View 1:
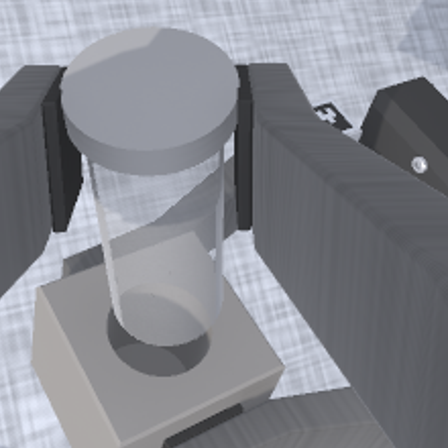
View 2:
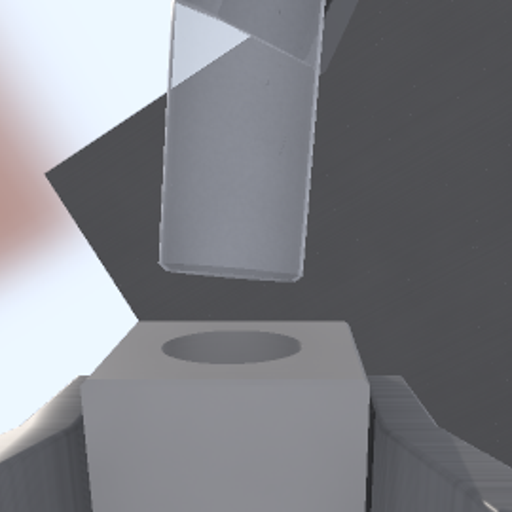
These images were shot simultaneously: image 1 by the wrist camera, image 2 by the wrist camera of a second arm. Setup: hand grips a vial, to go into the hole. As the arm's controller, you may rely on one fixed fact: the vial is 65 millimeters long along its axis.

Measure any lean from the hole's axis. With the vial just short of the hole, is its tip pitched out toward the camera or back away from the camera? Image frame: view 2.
Out toward the camera
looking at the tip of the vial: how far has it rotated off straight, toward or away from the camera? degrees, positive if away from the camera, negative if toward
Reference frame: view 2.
-10°
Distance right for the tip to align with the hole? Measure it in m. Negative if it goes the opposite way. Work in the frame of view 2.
0.000
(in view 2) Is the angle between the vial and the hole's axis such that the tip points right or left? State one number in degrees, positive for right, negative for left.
-5
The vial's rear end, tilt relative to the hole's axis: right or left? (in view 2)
right
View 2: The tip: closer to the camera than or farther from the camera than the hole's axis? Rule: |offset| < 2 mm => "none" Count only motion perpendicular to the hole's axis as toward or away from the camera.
none
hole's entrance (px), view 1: [160, 327]
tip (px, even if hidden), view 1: [168, 299]
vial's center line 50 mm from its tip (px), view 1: [155, 146]
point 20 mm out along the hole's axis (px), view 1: [173, 278]
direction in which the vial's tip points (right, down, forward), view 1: [0.01, 0.67, 0.74]
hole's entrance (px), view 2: [232, 345]
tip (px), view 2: [230, 276]
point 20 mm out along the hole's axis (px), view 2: [229, 227]
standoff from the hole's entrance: 0.012 m
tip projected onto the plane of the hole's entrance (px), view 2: [232, 345]
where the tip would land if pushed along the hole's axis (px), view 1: [160, 327]
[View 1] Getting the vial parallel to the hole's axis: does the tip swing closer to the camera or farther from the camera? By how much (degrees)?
closer, 4°
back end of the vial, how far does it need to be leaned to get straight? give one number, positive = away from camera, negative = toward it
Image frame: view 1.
+4°
